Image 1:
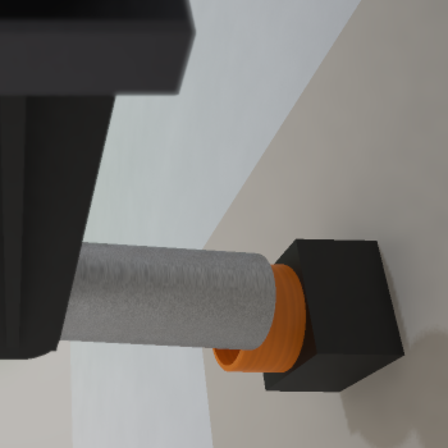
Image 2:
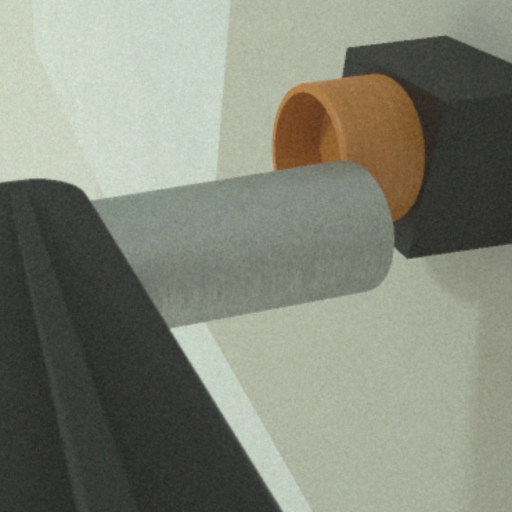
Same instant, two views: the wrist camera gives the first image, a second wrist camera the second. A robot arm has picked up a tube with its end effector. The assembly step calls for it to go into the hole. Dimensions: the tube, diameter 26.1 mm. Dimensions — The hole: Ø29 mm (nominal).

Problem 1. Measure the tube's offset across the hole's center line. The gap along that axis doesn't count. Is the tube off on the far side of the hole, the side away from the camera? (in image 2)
No
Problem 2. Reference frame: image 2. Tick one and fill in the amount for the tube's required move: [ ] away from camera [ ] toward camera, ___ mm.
Away from camera, 15.9 mm
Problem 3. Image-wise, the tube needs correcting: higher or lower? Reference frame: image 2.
Higher
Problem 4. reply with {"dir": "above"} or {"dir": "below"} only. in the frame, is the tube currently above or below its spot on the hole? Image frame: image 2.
{"dir": "below"}
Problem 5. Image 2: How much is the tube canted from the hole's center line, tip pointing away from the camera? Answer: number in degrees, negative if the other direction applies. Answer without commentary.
+4
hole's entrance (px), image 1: (226, 317)
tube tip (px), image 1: (251, 301)
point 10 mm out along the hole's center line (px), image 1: (194, 317)
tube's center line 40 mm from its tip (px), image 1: (105, 293)
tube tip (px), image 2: (349, 226)
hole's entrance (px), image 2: (304, 159)
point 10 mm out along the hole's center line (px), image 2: (260, 165)
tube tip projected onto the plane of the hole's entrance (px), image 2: (354, 225)
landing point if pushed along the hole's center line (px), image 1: (255, 301)
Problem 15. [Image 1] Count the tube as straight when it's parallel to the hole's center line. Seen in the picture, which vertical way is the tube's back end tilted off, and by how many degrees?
Up, 2°
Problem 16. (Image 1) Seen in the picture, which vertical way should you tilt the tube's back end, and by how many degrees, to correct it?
Down, 2°
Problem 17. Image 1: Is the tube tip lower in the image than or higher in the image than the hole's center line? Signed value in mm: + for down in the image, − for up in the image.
-4.7
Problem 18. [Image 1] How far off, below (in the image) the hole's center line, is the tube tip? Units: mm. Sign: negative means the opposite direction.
-4.7
